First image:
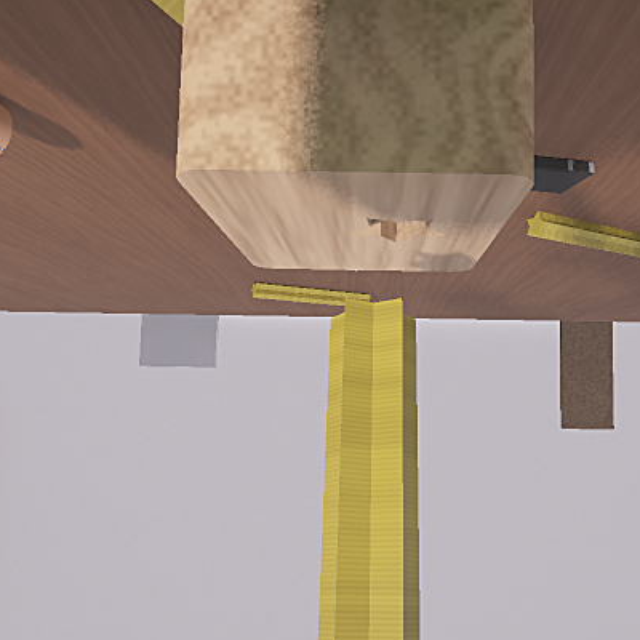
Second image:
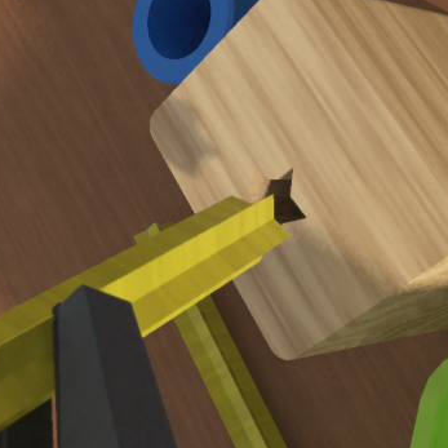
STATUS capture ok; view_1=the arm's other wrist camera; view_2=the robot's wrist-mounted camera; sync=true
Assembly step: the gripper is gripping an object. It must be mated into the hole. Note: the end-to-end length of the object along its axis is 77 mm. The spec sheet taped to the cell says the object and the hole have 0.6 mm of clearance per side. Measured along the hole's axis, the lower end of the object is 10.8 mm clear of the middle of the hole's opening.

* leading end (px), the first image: (373, 313)
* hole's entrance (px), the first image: (398, 230)
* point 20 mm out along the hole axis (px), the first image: (395, 397)
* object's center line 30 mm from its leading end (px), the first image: (369, 604)
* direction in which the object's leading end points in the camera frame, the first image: [0.02, -0.93, 0.37]
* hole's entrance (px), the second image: (270, 203)
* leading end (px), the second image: (255, 224)
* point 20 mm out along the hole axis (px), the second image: (179, 205)
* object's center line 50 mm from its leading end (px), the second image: (23, 361)
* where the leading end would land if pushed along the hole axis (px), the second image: (302, 222)
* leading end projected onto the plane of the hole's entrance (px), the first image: (375, 218)
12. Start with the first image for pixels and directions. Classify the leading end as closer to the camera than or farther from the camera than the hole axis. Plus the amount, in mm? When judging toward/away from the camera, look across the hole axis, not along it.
closer, 5.3 mm
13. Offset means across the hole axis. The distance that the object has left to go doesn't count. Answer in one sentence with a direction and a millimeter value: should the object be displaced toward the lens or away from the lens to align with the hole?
It should be displaced 5.3 mm away from the lens.
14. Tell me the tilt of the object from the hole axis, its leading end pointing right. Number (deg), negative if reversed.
-1
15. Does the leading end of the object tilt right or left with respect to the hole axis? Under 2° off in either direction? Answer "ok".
ok
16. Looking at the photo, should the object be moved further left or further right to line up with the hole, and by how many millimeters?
Further right, 2.7 mm
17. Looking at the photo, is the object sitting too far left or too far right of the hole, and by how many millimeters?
Too far left, 2.7 mm
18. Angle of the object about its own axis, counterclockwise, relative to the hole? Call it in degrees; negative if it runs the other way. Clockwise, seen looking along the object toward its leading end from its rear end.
0
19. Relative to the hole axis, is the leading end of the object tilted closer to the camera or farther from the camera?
farther
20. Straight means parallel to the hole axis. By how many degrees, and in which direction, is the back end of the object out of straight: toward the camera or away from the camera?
17°, toward the camera
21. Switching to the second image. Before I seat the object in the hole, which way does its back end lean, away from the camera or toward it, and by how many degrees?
Toward the camera, by 9 degrees.
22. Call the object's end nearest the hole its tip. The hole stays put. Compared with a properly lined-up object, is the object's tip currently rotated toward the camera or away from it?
The tip is rotated 9° away from the camera.
